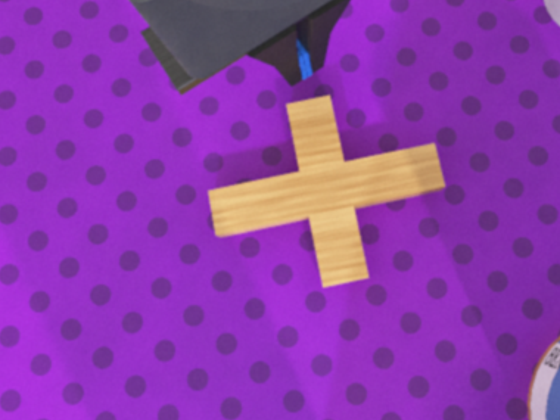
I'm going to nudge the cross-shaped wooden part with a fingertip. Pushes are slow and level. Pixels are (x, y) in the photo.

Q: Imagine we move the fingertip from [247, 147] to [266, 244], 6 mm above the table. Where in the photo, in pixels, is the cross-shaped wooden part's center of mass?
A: [327, 190]

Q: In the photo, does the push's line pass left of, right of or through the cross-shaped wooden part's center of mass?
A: Left of it

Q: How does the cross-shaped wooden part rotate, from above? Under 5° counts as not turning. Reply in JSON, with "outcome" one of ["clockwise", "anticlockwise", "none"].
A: {"outcome": "anticlockwise"}
